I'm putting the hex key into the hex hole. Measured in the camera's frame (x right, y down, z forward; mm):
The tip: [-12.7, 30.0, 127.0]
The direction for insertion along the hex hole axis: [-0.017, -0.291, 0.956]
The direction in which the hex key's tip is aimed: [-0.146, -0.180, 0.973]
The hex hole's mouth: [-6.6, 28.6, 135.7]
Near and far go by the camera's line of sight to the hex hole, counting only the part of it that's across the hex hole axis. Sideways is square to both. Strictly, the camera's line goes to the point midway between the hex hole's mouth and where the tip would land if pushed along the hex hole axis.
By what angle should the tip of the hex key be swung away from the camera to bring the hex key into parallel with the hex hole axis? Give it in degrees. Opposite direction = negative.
-7

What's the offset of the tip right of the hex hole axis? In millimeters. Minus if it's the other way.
-6.3

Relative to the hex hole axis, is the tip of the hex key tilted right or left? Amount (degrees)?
Left, 7°

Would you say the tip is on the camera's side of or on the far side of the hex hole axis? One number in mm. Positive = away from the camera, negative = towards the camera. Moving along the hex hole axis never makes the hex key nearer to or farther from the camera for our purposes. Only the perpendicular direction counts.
-0.6
